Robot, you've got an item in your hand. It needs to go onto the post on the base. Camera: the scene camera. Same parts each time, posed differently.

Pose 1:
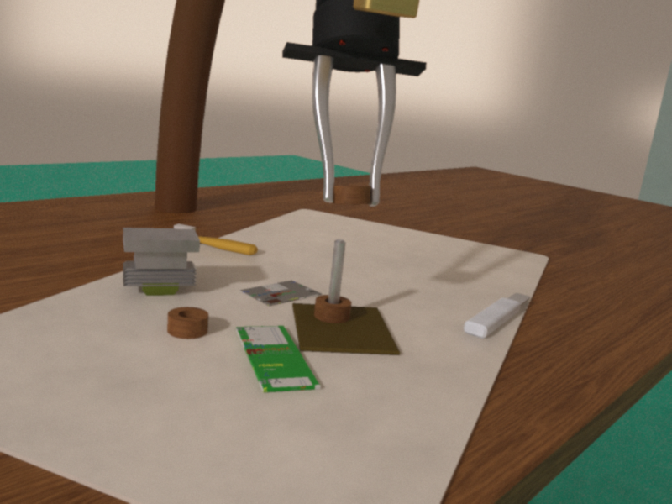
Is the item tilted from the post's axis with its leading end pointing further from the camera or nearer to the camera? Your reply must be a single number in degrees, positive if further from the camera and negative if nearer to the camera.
-8

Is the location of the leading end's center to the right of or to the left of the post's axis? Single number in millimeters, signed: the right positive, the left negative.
5
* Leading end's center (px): [351, 203]
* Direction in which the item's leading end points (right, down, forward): [-0.01, 0.99, 0.14]

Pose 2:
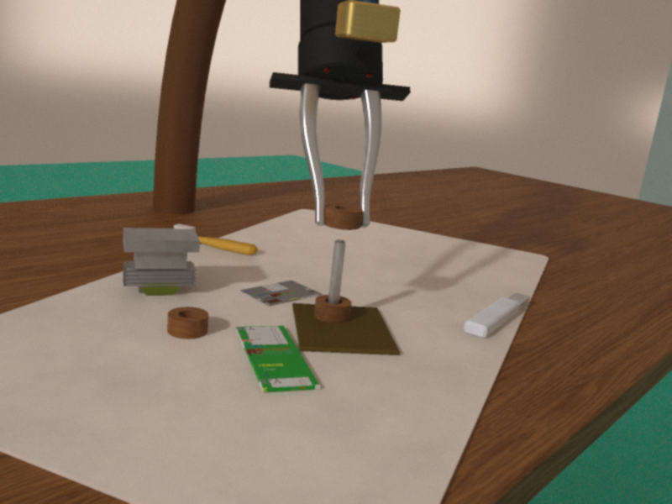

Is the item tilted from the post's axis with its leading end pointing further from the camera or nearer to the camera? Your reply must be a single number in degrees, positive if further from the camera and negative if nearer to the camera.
0

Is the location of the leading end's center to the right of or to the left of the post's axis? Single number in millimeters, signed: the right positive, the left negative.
0
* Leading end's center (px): [342, 225]
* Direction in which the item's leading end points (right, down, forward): [-0.11, 0.95, 0.28]

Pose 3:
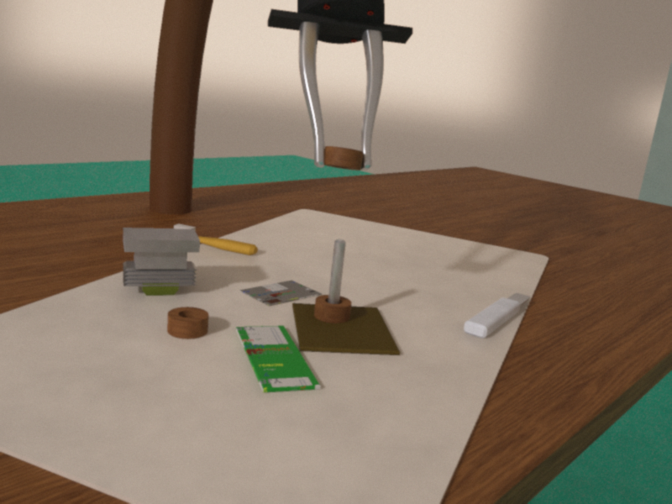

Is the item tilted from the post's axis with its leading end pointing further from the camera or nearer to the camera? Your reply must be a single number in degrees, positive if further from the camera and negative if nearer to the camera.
-12

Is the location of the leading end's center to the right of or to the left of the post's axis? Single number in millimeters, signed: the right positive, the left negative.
-5
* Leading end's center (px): [341, 167]
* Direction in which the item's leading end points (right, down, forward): [-0.15, 0.99, 0.08]
